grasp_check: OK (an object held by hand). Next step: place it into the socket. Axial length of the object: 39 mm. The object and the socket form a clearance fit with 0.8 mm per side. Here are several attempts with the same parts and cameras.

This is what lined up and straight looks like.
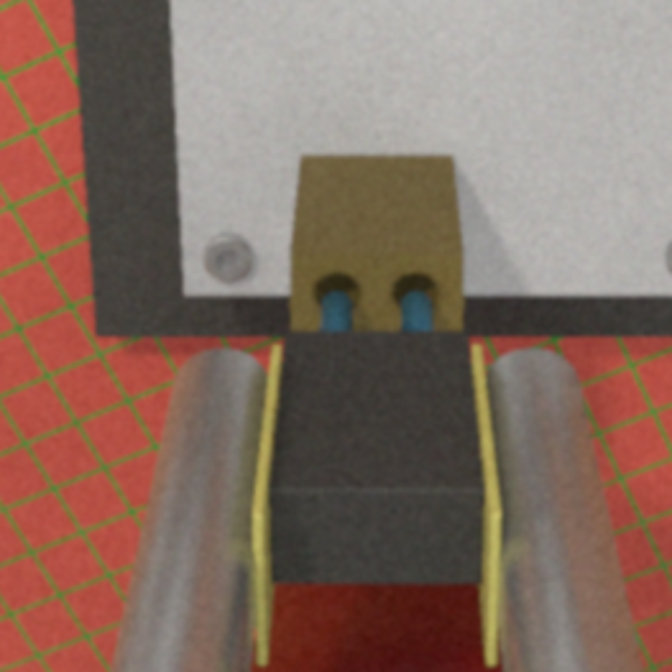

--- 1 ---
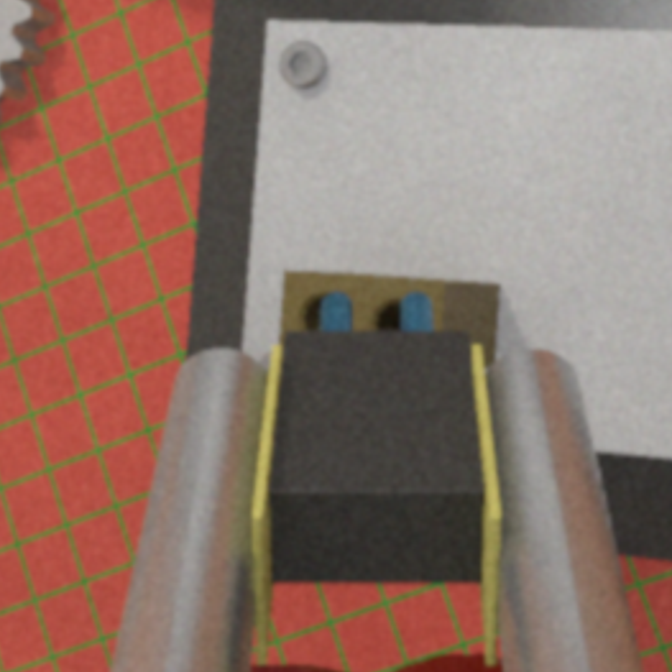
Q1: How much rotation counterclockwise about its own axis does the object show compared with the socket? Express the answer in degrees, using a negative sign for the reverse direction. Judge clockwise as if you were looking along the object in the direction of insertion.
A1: 0
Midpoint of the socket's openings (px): (359, 322)
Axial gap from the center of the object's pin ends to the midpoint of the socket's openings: 5.0 mm

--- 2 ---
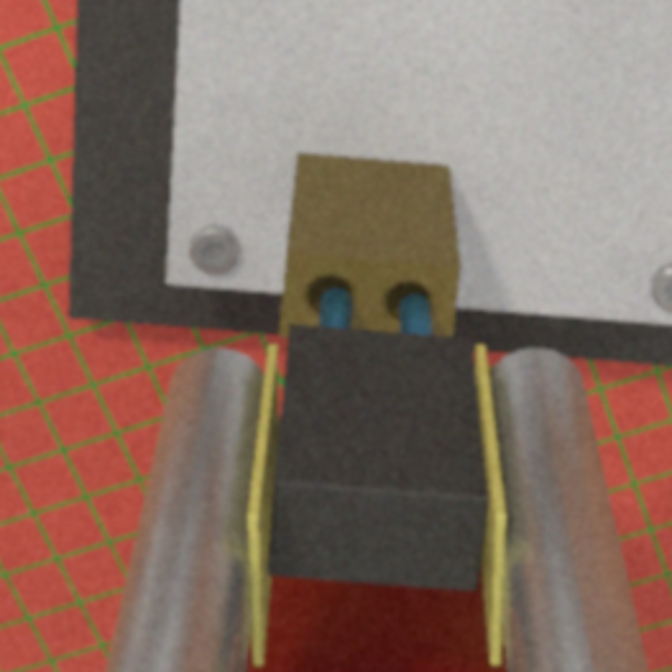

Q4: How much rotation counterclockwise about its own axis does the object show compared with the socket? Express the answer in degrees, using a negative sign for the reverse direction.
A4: 0
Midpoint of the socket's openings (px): (369, 302)
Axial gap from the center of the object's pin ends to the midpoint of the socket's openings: 0.9 mm

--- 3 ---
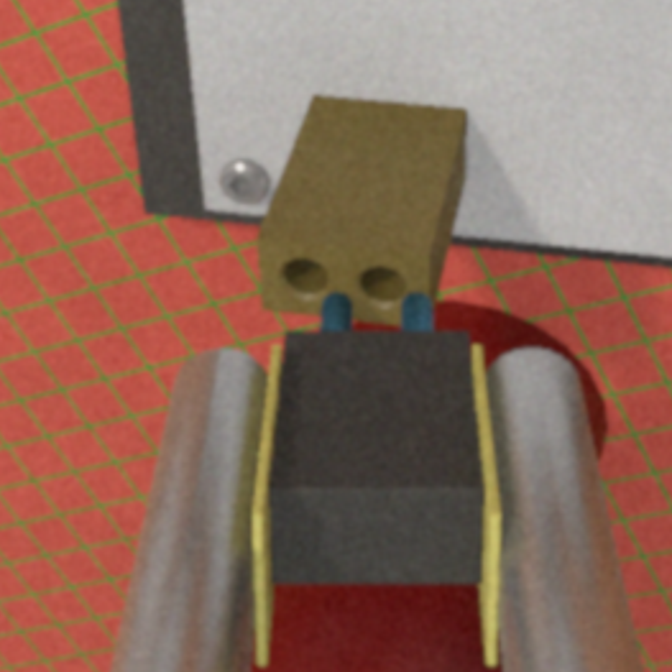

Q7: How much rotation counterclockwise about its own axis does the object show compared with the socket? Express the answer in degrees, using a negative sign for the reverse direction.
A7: 0
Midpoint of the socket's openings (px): (343, 283)
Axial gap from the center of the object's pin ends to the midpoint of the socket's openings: 1.4 mm

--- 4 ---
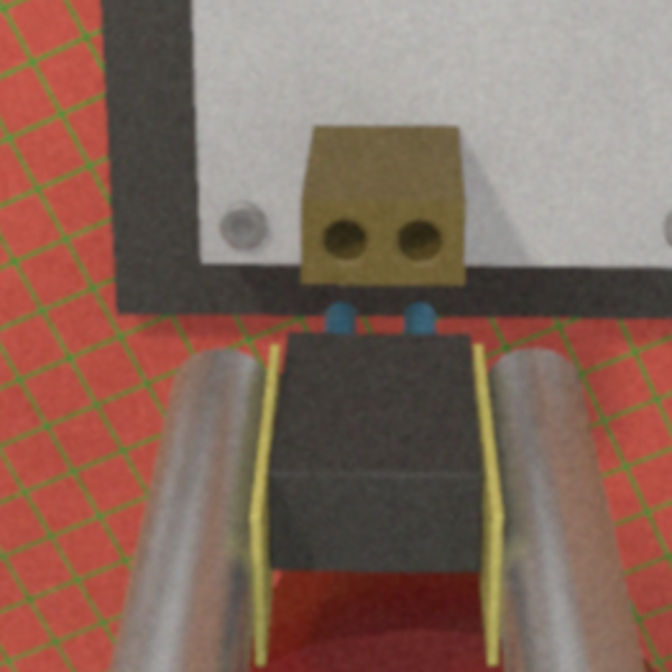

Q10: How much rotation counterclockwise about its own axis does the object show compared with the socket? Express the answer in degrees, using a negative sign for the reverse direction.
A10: 0
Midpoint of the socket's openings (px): (382, 242)
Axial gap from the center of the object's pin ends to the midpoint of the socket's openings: 11.5 mm

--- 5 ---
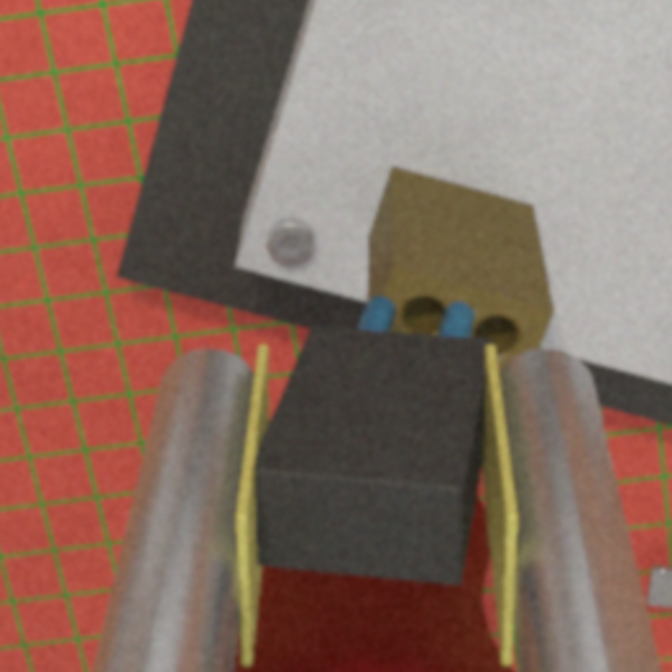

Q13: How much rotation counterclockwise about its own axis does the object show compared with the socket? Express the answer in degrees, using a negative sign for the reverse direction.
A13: 17
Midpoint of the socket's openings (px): (460, 328)
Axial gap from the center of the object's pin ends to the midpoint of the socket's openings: 5.3 mm

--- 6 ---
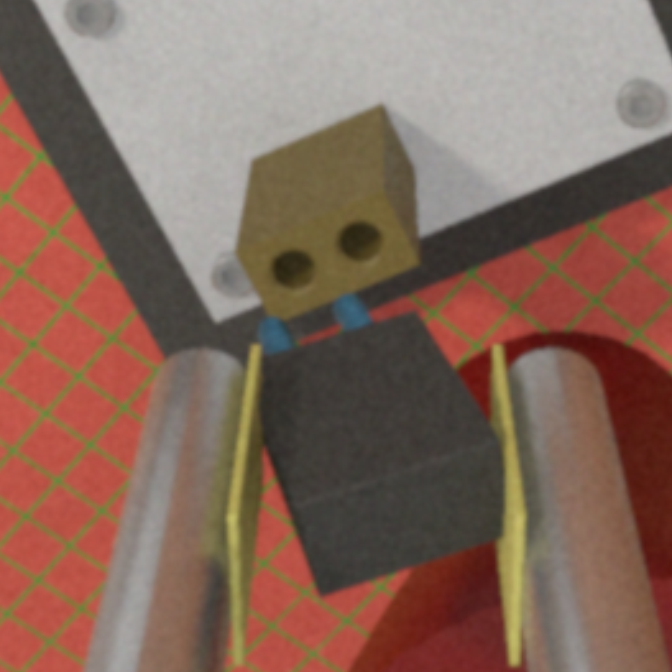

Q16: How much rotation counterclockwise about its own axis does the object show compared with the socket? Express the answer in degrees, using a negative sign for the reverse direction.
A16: -13
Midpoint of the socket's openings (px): (327, 258)
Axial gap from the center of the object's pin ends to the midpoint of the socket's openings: 12.6 mm
